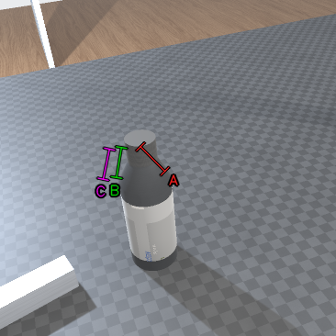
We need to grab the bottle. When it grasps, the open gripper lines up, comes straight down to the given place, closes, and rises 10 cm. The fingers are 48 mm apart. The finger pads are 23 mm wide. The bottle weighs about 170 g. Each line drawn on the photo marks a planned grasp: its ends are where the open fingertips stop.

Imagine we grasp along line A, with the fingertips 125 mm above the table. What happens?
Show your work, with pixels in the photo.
Open fingertips: (140, 146) and (164, 171)
Way in: clear.
The fingers overlap it by 22 mm from their tips.
Width at the pads: 27 mm
Once gripped, the pads press on it head-on.
Weight: about 170 g
Center of mass: (149, 209), 6 mm horizontally from the middle of where it's gripped
The pads can hold that.
Answer: It's held firmly, and lifts cleanly.
